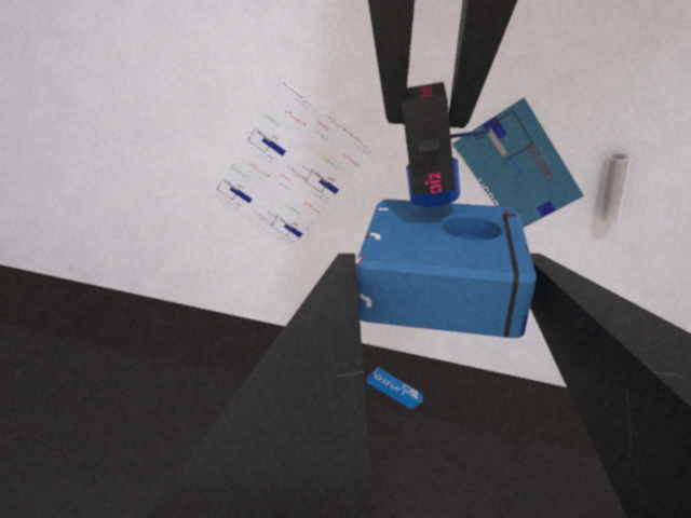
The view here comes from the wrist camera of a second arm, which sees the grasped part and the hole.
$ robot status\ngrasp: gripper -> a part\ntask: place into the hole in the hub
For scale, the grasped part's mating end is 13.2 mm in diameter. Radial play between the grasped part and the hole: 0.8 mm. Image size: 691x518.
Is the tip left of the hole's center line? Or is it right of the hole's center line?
Left
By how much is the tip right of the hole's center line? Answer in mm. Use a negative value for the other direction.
-9.9
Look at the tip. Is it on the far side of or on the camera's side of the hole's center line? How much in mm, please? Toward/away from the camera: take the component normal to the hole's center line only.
5.5 mm to the far side
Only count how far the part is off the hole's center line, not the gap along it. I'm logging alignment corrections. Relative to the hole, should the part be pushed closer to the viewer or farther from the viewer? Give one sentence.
It should be pushed closer to the viewer.
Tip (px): (435, 197)
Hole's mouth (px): (471, 226)
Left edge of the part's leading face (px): (411, 199)
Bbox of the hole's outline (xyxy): [442, 214, 501, 239]
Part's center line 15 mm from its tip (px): (429, 141)
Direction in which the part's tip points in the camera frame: [0.18, 0.88, 0.44]
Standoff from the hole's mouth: 4.8 mm
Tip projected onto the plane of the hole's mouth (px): (433, 214)
